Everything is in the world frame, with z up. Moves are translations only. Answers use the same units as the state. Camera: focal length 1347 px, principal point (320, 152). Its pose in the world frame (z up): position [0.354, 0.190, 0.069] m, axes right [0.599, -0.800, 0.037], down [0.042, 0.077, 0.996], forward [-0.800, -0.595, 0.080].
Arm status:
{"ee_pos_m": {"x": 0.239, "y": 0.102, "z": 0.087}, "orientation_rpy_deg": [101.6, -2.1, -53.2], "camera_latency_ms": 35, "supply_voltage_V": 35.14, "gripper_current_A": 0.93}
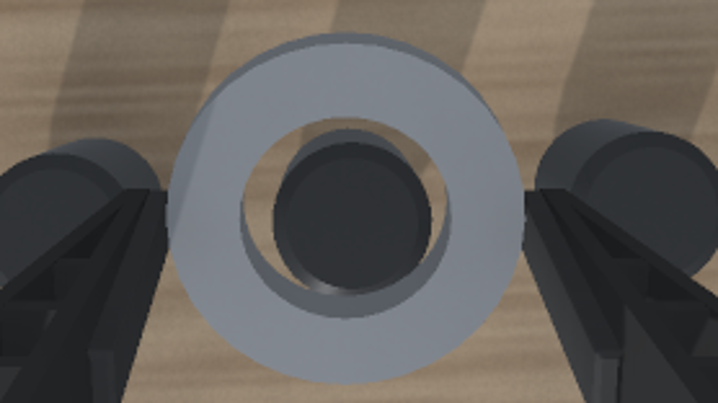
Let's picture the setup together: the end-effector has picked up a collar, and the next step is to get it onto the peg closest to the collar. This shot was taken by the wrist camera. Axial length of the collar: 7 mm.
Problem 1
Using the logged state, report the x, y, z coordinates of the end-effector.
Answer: {"x": 0.239, "y": 0.102, "z": 0.087}
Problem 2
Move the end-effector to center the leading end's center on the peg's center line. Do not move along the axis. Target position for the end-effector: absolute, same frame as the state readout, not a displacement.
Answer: {"x": 0.240, "y": 0.101, "z": 0.094}
